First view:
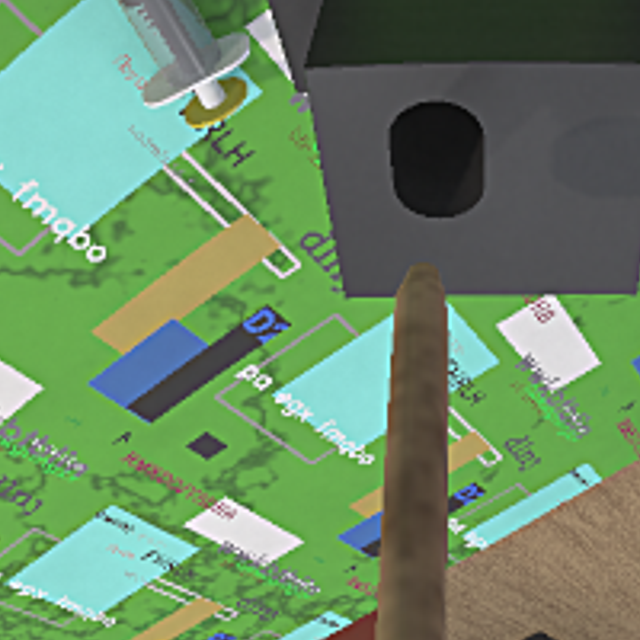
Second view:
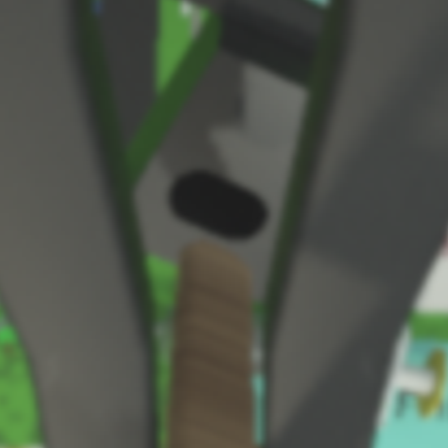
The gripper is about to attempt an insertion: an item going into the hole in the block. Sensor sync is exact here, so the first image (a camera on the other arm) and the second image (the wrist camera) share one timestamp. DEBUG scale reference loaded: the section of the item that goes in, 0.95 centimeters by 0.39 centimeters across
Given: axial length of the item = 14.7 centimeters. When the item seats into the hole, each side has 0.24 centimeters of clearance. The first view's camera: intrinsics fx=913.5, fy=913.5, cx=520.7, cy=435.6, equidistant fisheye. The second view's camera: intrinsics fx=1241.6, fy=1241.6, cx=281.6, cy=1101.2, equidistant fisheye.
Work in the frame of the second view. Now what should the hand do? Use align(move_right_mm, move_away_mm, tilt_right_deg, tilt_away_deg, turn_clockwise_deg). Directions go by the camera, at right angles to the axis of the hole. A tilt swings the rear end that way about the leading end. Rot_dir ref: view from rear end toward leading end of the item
align(0.2, -0.5, 0, 0, 0)

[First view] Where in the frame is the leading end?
[424, 286]

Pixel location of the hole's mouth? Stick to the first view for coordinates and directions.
[437, 162]

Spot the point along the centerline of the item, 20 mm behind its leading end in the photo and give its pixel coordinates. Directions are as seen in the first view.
[416, 504]

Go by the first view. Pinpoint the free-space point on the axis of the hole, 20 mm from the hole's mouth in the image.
[429, 326]

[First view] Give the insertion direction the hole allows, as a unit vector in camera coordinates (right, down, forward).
[-0.03, -0.83, 0.55]

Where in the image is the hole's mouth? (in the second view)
[218, 206]

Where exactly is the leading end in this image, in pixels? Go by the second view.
[215, 253]

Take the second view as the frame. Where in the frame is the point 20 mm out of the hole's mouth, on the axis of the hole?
[216, 263]

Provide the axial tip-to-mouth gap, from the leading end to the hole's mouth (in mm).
15.8 mm

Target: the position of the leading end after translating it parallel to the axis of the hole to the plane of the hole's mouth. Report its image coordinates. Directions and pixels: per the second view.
[216, 209]

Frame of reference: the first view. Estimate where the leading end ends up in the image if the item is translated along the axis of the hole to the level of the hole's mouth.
[432, 162]
